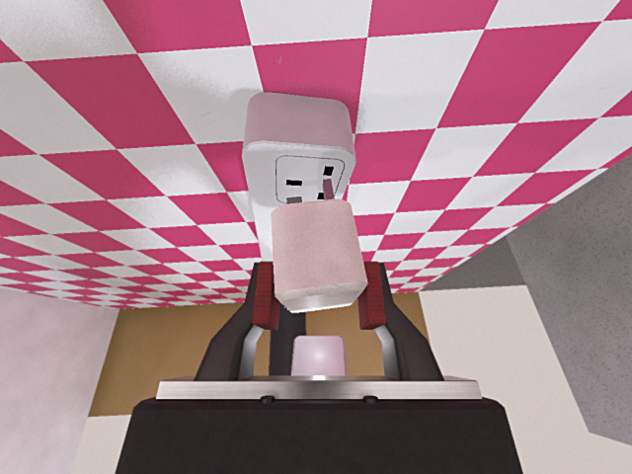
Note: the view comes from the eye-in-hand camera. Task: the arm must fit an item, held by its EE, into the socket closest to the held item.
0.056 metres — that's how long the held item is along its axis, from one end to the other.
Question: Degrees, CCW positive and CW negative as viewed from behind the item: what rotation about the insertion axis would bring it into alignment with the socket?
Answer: -8.5°
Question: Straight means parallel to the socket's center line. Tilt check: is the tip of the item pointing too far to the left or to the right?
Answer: left
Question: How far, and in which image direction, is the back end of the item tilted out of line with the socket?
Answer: 4.4° to the right
